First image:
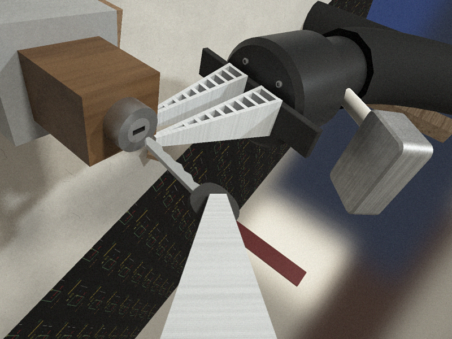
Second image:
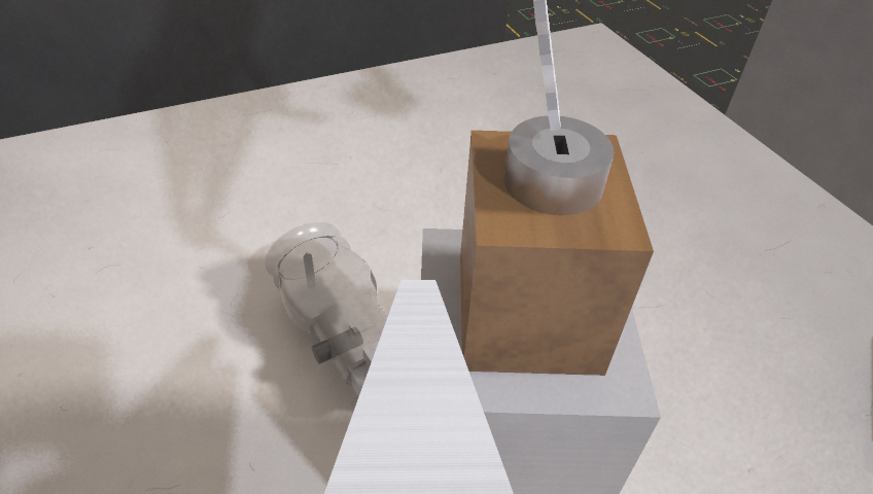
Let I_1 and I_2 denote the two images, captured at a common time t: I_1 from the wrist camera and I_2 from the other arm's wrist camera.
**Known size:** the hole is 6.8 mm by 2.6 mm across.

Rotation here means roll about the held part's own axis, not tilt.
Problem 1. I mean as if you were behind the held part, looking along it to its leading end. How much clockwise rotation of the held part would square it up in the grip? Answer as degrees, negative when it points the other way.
-5.4
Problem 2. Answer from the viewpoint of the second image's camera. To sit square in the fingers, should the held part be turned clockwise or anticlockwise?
anticlockwise
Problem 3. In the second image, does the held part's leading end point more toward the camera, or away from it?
away
